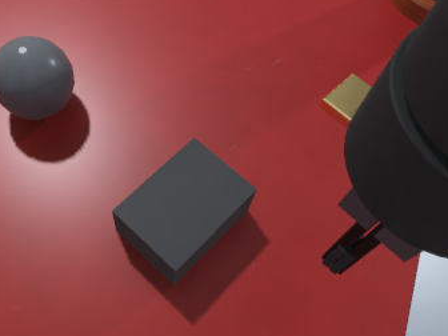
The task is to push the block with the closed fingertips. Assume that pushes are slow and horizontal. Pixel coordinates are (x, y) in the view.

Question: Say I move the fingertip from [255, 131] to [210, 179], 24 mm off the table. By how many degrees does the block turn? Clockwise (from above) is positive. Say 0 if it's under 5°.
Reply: 0
